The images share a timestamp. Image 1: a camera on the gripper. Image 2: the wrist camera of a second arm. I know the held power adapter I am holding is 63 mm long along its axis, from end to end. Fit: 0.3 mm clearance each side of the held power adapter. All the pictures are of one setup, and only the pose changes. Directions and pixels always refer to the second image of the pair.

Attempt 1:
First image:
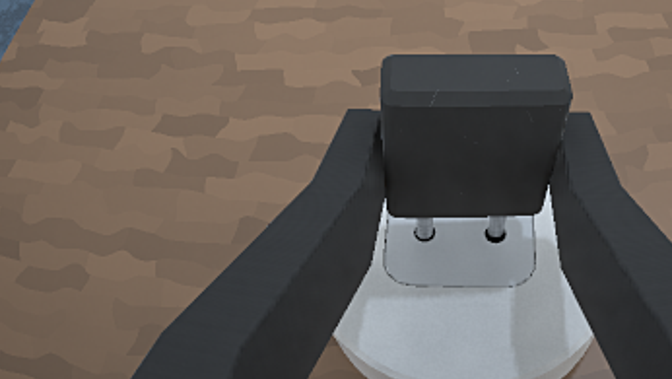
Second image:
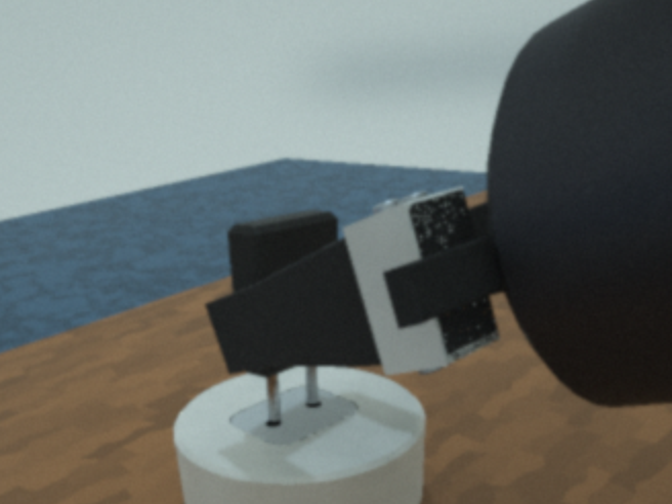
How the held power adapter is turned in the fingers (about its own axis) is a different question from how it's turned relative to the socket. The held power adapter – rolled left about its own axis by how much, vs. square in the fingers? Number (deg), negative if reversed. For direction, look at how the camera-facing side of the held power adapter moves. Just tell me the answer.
-5
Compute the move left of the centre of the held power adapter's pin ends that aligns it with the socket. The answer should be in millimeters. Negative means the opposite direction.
0
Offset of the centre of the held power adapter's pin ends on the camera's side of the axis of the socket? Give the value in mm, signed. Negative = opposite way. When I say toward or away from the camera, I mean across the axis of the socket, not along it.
0

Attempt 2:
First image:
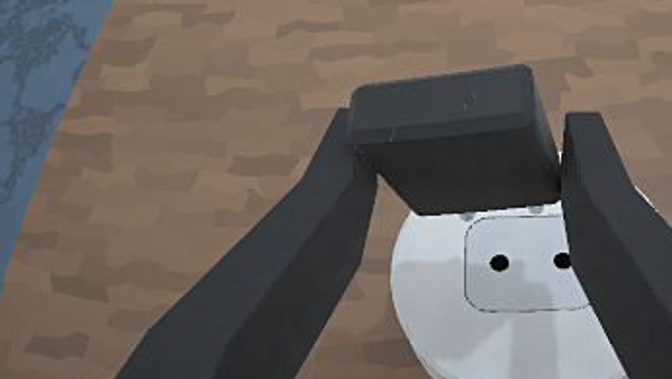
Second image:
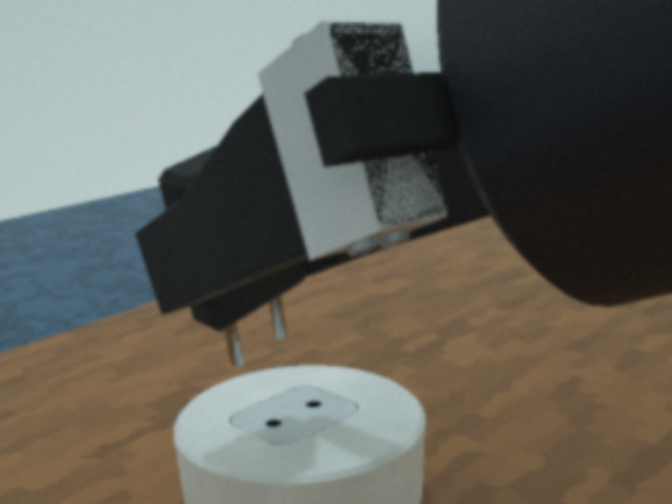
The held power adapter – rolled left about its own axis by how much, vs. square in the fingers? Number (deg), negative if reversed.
-1
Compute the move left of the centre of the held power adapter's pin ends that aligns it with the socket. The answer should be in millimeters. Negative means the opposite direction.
-10
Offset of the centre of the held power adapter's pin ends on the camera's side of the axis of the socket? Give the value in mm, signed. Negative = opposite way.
+1
